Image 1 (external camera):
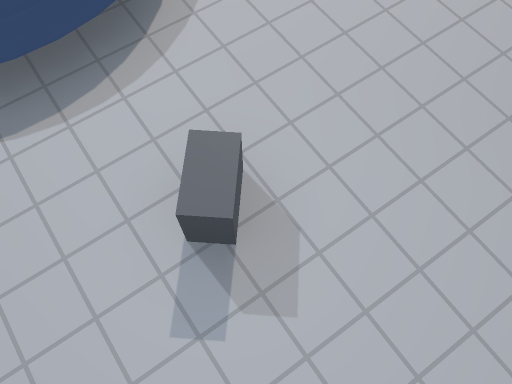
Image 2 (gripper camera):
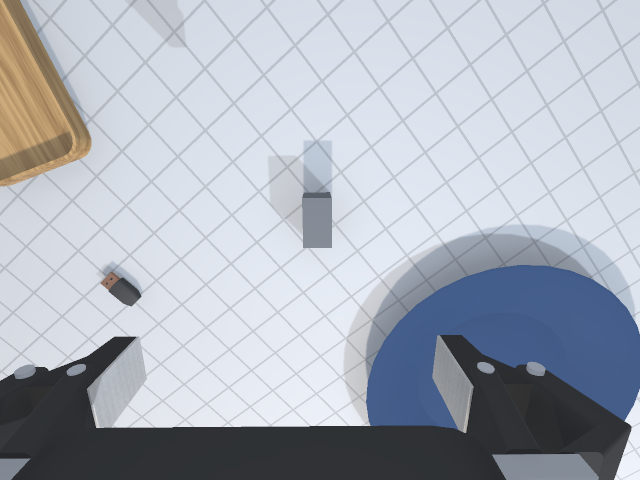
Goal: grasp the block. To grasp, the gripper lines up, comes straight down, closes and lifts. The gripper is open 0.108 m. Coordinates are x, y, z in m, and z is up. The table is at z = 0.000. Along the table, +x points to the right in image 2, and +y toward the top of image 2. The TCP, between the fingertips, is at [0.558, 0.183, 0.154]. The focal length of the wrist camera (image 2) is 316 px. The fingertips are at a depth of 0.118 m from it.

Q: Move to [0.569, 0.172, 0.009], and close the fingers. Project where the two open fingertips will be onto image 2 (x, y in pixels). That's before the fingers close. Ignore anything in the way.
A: [251, 257] and [382, 257]

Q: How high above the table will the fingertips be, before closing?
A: 0.009 m

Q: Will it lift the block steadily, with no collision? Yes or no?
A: No
